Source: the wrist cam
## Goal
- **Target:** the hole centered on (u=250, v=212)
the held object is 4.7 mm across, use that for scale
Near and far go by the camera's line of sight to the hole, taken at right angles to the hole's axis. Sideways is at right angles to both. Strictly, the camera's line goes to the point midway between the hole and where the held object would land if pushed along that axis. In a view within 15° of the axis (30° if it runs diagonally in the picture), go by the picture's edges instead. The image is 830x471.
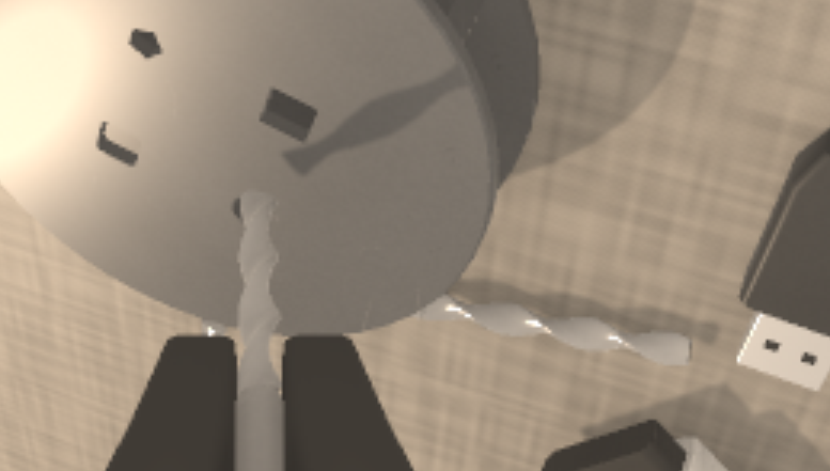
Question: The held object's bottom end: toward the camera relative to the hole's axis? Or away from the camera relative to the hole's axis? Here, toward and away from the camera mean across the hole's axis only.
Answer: Toward
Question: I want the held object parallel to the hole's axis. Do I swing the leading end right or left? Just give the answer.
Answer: Right
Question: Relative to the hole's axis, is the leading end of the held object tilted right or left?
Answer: Left
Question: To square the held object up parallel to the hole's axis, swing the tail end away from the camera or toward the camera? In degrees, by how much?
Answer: 23° away
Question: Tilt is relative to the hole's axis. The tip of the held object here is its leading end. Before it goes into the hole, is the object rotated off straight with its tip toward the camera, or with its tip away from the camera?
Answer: It's rotated with its tip away from the camera.
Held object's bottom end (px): (259, 199)
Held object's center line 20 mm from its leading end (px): (259, 294)
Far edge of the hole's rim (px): (244, 223)
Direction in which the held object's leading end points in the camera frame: [0.00, -0.50, 0.87]
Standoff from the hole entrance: 3.5 mm
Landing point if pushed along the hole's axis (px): (271, 180)
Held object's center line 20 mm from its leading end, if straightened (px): (188, 315)
